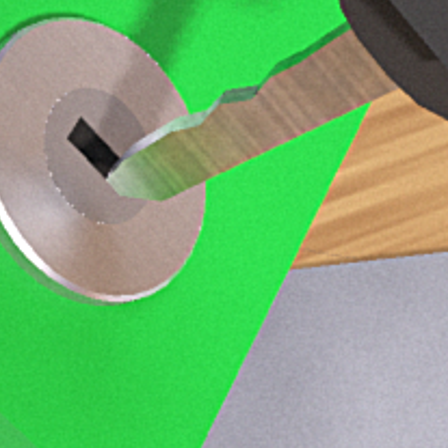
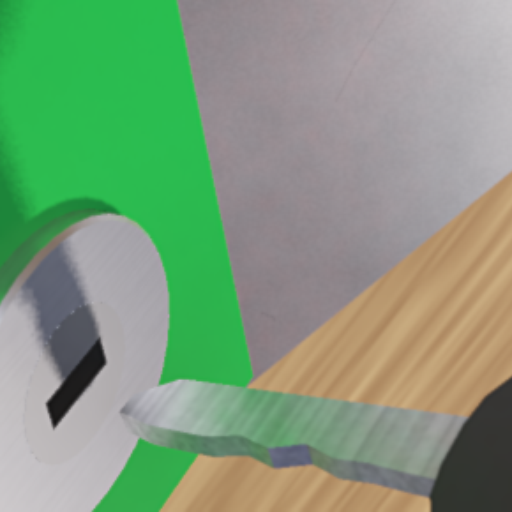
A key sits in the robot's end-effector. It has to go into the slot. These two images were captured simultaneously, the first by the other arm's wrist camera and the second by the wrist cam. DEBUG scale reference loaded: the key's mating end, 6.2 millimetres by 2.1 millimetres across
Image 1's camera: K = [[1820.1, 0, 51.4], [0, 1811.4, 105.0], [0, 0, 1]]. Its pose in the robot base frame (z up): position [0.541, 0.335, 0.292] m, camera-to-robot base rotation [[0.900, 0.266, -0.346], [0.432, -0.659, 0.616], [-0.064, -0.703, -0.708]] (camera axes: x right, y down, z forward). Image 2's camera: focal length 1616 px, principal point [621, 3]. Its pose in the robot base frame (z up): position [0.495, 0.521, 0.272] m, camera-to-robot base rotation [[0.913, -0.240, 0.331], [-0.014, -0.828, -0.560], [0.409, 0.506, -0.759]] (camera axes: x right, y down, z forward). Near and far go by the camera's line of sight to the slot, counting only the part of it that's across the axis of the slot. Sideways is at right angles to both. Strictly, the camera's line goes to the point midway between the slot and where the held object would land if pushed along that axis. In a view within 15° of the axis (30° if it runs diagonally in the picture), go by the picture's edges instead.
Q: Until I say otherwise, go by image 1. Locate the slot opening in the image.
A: [100, 155]
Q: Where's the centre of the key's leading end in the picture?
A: [116, 180]
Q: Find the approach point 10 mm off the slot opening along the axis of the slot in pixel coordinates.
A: [177, 123]
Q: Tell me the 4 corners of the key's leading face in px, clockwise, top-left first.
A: [113, 164], [127, 180], [119, 195], [105, 179]
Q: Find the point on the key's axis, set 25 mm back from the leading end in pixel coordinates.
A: [351, 62]
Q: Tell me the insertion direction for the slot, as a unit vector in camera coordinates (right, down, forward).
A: [-0.62, 0.28, 0.73]
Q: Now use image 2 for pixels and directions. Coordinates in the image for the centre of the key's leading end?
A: [130, 413]
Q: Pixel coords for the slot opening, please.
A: [76, 382]
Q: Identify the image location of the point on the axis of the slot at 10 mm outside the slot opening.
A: [193, 413]
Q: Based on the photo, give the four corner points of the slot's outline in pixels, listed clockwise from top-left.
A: [99, 336], [106, 362], [52, 430], [44, 403]
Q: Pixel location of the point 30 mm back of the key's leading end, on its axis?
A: [487, 463]
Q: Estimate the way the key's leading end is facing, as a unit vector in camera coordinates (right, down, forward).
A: [-0.93, -0.03, 0.35]
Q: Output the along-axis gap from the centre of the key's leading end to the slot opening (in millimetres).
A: 3 mm
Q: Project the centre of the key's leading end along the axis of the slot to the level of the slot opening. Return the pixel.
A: [93, 402]
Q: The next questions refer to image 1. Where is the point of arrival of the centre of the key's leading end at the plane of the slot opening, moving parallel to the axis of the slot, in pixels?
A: [91, 189]
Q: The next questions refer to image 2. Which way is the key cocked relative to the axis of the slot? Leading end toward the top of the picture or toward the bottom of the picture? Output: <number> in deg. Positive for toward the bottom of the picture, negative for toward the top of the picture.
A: 6
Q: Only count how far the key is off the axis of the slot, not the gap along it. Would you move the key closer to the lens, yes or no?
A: Yes
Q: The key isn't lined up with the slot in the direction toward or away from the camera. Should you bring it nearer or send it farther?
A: Nearer
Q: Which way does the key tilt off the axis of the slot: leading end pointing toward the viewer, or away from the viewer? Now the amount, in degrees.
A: away, 7°
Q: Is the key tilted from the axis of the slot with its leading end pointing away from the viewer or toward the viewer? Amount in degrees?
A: away, 7°
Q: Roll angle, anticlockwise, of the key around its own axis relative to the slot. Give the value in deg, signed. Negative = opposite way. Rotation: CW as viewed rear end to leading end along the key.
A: -2
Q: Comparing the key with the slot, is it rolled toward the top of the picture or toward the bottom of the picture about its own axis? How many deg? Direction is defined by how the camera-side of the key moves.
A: up, 2°
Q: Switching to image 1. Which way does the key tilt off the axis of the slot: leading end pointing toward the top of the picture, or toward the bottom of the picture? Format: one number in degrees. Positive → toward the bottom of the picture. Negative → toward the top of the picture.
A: 4
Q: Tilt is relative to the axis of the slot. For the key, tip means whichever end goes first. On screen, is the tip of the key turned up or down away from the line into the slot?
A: down
